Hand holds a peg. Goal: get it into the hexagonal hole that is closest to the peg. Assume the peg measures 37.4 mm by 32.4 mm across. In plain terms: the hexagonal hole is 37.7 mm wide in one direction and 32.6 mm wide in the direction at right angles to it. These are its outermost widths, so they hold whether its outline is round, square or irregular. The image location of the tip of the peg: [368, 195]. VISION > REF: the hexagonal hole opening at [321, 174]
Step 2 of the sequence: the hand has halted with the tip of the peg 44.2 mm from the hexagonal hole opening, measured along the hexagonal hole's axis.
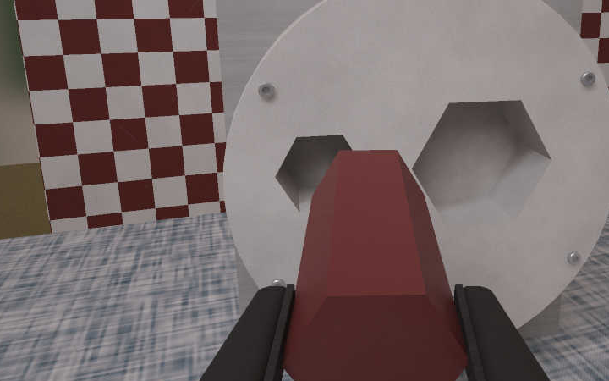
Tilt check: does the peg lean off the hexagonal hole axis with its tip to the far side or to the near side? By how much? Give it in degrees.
near side, 4°
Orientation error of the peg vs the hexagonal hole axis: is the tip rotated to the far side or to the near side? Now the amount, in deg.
near side, 4°
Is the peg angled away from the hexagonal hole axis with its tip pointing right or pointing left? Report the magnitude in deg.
right, 9°
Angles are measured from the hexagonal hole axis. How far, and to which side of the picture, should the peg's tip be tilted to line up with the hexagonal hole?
9° to the left
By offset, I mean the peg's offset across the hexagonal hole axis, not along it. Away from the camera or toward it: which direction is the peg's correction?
Away from the camera.
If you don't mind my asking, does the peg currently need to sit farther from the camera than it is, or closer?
farther
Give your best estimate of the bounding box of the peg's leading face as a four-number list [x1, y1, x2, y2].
[315, 149, 420, 238]
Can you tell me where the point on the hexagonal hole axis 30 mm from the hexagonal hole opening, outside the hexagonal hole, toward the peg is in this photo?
[326, 199]
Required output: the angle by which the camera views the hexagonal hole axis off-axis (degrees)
18°
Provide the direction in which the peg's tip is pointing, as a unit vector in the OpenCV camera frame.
[-0.03, -0.33, 0.94]
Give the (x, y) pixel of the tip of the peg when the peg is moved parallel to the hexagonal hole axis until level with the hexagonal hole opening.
[352, 159]
